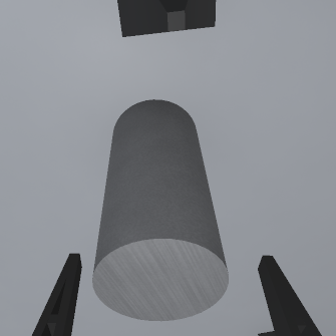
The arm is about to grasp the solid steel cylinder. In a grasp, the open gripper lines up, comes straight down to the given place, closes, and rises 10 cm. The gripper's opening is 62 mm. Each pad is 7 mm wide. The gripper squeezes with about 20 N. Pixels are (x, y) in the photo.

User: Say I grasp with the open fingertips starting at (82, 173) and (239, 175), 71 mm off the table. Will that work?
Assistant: No
